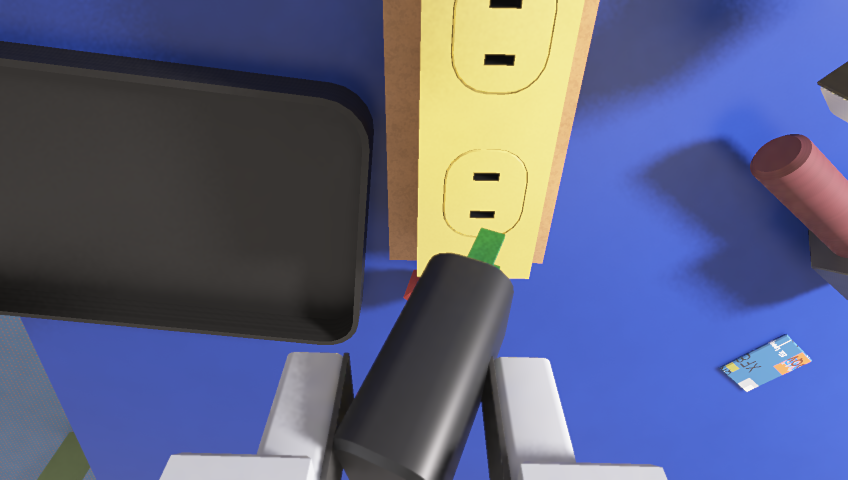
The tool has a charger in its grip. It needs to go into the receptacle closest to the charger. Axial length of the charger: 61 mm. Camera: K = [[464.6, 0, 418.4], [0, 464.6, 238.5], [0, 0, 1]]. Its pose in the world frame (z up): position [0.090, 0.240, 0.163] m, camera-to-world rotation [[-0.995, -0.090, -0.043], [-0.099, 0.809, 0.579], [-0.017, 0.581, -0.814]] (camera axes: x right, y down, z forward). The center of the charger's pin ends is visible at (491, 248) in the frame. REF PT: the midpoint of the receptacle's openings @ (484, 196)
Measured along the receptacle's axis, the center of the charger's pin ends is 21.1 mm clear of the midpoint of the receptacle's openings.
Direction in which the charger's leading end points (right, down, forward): [0.40, -0.69, 0.59]
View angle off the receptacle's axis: 31 degrees
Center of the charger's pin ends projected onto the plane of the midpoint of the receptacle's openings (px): (483, 205)
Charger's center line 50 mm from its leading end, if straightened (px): (523, 423)
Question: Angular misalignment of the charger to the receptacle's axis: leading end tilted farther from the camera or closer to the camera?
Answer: Closer
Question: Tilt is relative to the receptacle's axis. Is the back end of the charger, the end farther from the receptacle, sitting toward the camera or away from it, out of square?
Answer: Away from it
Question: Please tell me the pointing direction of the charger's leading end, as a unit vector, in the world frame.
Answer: [-0.37, -0.26, -0.89]
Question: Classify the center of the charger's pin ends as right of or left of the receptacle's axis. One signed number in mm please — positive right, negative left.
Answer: -0.7
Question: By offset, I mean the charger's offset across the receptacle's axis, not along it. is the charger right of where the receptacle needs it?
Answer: no
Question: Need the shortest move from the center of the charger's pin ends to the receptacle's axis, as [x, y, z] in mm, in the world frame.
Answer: [0.4, -3.2, 0.0]
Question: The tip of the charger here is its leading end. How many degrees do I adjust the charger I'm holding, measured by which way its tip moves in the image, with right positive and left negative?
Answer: -26°
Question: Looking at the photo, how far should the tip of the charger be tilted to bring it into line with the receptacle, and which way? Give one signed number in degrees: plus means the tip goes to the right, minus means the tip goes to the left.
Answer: -26°
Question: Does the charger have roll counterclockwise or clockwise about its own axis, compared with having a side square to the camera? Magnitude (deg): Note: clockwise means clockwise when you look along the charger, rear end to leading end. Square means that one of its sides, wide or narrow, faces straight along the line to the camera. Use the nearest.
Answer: Counterclockwise, 11 degrees
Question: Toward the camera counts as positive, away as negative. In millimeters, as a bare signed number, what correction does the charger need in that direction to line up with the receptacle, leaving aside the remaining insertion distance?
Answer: 3.2
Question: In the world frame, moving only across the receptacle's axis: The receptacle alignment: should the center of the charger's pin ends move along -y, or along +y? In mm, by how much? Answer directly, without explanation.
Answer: -y, 3.2 mm
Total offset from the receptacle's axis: 3.2 mm
